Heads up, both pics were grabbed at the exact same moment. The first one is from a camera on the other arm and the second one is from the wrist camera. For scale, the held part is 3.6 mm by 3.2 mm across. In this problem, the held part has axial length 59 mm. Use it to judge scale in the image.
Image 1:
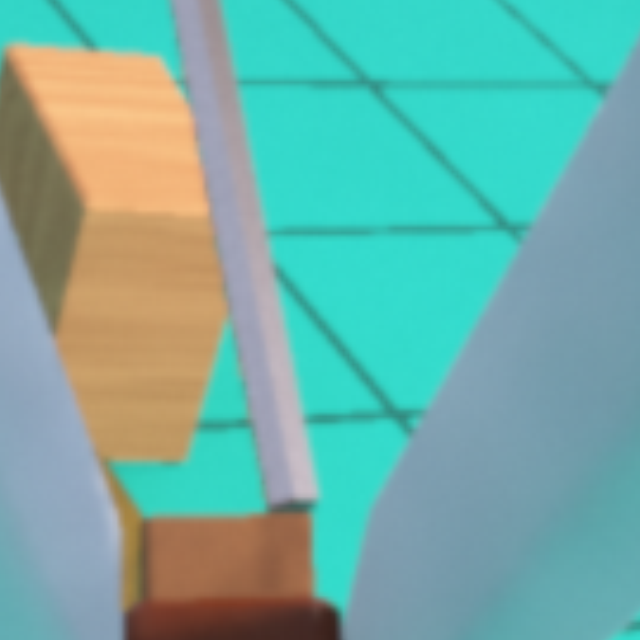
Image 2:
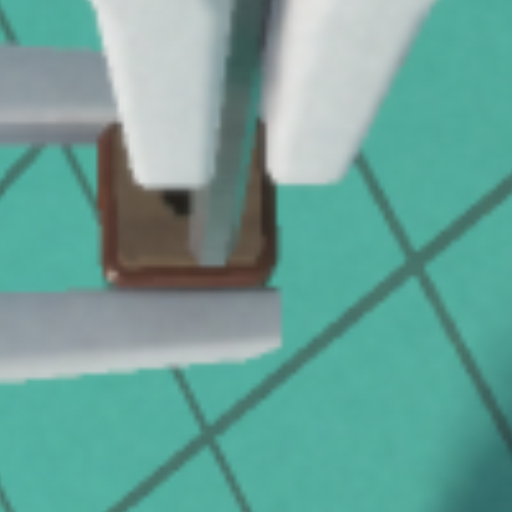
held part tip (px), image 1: [293, 509]
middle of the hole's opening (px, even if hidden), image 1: [222, 538]
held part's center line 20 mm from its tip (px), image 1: [236, 218]
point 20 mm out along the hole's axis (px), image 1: [212, 236]
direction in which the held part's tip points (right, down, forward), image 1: [0.17, 0.97, -0.19]
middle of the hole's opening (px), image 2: [188, 190]
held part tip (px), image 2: [212, 247]
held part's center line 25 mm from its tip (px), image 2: [224, 147]
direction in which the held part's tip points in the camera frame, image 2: [-0.01, 0.31, 0.95]
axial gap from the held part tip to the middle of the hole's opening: 2.2 mm
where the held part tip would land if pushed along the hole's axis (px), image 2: [211, 250]
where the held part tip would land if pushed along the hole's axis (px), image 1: [295, 543]

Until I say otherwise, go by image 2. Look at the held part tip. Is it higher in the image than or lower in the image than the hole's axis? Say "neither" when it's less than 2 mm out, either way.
lower

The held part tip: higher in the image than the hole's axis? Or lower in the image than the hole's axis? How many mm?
4.6 mm lower

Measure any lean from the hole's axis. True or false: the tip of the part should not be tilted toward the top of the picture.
False

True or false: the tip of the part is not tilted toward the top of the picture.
True
